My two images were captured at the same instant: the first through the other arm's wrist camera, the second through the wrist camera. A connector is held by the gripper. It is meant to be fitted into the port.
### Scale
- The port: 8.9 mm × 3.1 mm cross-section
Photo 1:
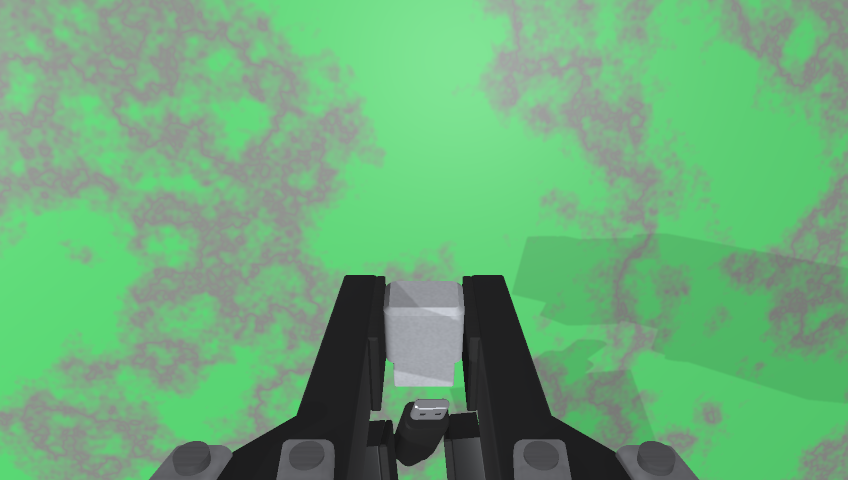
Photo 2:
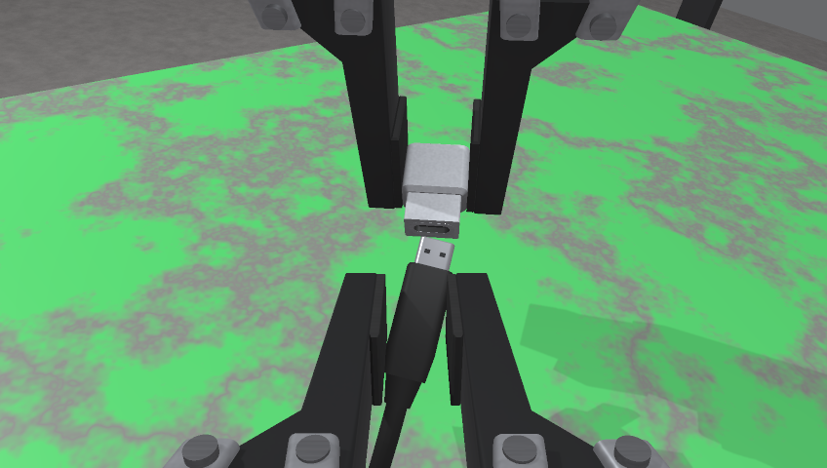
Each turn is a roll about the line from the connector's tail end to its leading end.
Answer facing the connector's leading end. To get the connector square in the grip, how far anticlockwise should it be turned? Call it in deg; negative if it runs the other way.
-1

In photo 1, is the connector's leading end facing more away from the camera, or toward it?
toward
